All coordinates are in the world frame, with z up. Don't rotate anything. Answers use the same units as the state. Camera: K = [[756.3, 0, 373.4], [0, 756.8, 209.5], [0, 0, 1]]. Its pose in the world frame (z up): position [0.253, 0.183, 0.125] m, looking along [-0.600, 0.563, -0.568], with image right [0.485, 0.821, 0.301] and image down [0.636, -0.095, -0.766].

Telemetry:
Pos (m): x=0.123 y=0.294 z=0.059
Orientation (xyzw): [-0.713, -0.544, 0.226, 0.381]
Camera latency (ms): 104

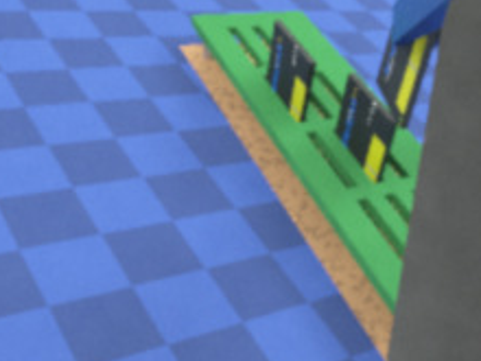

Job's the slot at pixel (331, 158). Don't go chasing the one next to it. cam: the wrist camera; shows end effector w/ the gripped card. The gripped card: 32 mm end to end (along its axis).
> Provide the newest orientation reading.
[-0.713, -0.544, 0.226, 0.381]
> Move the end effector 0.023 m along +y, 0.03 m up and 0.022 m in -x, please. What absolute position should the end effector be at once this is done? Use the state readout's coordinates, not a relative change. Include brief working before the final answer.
Now at x=0.123 y=0.294 z=0.059
Move by x=-0.022 y=0.023 z=0.030
x: 0.123 - 0.022 = 0.101
y: 0.294 + 0.023 = 0.317
z: 0.059 + 0.030 = 0.089
Answer: x=0.101 y=0.317 z=0.089
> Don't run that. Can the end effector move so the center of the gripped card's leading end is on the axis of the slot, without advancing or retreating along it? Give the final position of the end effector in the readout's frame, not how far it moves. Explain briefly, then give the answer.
Now at x=0.123 y=0.294 z=0.059
Move by x=-0.014 y=-0.004 z=0.000
x: 0.123 - 0.014 = 0.109
y: 0.294 - 0.004 = 0.290
z: 0.059 + 0.000 = 0.059
Answer: x=0.109 y=0.290 z=0.059
